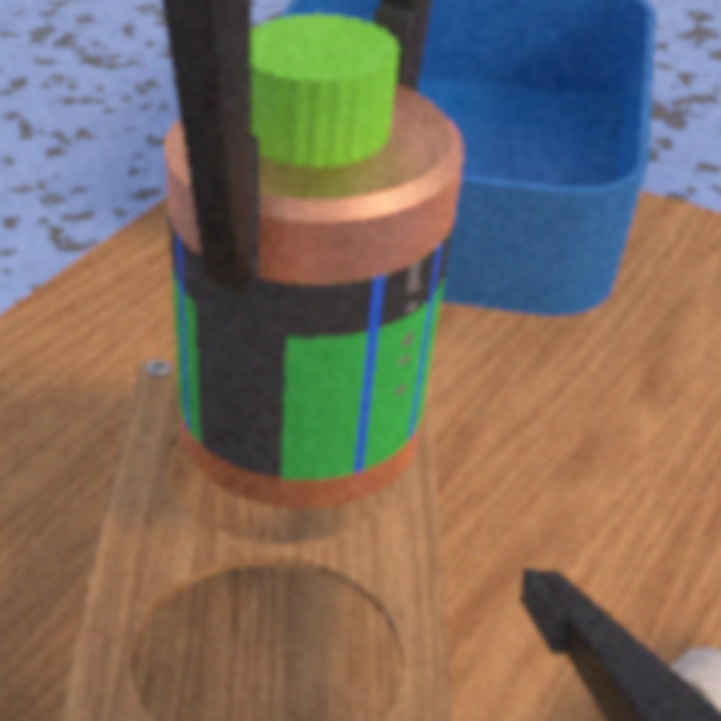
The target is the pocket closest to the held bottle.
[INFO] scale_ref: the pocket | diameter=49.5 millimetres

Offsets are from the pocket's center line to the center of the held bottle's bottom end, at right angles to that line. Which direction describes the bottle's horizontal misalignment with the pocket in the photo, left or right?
Right
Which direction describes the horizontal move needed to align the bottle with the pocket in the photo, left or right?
Left
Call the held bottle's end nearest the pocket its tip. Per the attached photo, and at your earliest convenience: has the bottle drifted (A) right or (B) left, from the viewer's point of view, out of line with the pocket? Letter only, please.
A
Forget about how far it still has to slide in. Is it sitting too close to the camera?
Yes
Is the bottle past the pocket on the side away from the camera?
No
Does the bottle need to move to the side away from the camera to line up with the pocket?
Yes
